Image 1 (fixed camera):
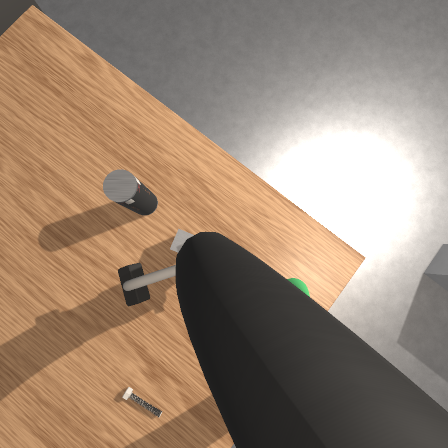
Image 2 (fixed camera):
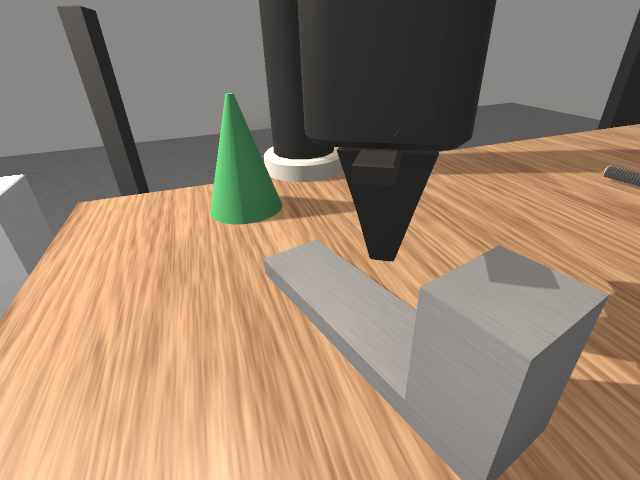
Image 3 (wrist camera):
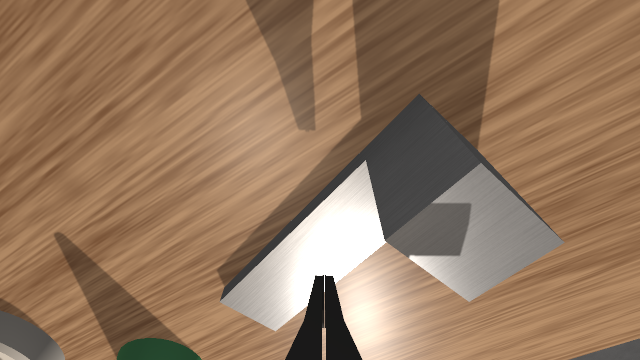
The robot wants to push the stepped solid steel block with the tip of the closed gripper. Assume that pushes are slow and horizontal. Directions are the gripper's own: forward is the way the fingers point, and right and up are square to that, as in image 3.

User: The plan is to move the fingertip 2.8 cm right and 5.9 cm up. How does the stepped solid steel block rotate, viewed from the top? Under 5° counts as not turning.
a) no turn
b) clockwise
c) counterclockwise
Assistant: b
